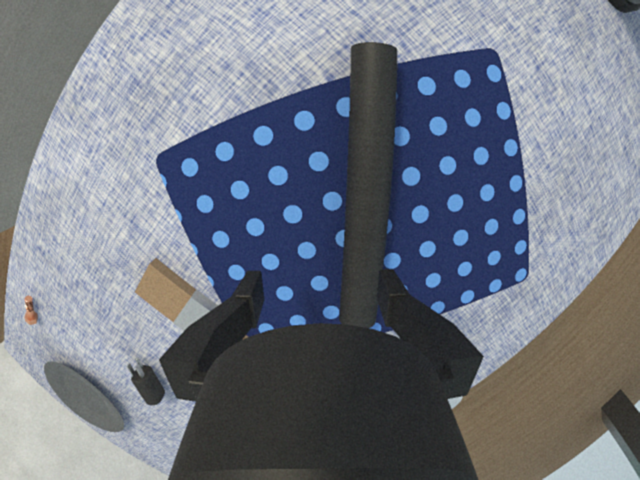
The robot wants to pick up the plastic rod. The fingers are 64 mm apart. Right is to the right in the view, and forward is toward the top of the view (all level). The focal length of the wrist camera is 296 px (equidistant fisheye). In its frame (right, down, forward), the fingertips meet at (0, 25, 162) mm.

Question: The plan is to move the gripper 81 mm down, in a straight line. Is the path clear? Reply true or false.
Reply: false
